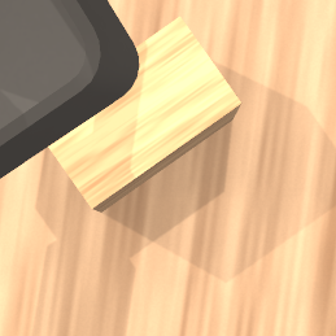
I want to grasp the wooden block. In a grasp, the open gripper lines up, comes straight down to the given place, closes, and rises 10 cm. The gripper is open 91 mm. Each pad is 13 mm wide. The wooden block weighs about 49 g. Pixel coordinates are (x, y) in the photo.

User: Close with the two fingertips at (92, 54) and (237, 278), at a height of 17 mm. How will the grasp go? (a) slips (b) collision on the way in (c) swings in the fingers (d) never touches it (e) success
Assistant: e
